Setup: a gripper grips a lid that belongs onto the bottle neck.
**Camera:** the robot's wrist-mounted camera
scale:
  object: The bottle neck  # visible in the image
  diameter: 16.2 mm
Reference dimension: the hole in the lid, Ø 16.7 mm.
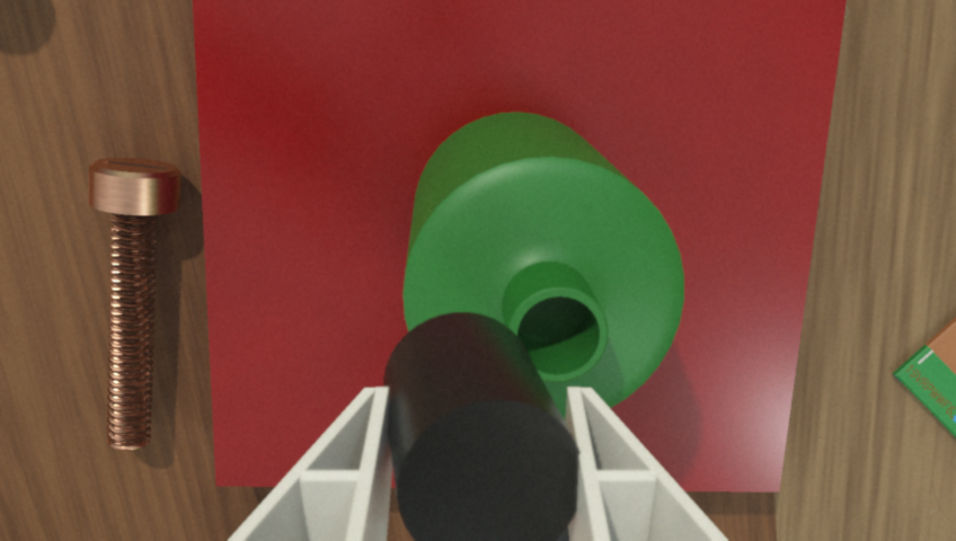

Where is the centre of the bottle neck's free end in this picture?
(558,336)

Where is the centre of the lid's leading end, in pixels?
(458,382)

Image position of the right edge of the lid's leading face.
(530,363)

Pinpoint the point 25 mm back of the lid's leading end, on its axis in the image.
(487,471)

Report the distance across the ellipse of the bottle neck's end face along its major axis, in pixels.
101 px

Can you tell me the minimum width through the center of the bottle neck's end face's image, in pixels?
94 px

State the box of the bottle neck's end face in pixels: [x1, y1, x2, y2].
[508, 288, 608, 382]

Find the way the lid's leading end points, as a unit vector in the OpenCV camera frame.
[-0.15, -0.29, 0.94]

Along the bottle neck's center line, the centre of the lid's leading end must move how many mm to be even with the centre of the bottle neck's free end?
19.7 mm

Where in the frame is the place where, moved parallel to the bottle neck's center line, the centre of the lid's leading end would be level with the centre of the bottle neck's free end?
(456,333)

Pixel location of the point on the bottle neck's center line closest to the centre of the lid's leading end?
(575,384)

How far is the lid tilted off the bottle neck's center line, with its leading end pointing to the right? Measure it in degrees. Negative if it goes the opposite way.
-6

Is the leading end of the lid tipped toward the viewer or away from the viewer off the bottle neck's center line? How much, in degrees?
Toward, 2°

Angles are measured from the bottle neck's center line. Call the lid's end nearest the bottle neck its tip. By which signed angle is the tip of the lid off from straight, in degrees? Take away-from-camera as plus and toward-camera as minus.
-2°

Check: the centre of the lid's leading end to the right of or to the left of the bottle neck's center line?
Left

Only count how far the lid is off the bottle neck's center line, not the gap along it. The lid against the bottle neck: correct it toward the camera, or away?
away

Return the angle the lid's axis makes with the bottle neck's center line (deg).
6°

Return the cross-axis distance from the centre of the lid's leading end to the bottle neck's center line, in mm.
16.4 mm
